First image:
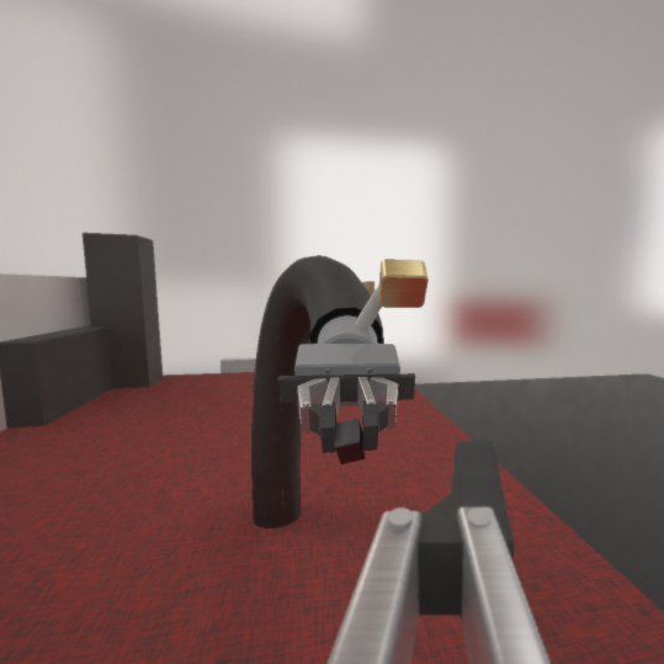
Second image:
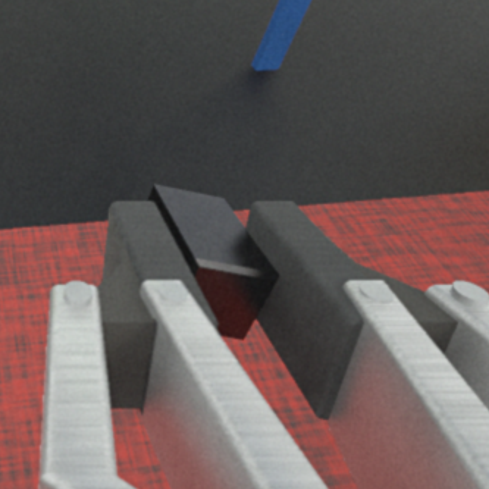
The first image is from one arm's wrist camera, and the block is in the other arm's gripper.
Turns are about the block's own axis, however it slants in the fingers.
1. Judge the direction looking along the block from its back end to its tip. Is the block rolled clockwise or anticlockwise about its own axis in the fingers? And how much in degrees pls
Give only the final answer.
13° clockwise
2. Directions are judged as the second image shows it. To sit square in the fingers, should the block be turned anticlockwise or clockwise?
Anticlockwise
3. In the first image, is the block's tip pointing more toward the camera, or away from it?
Toward
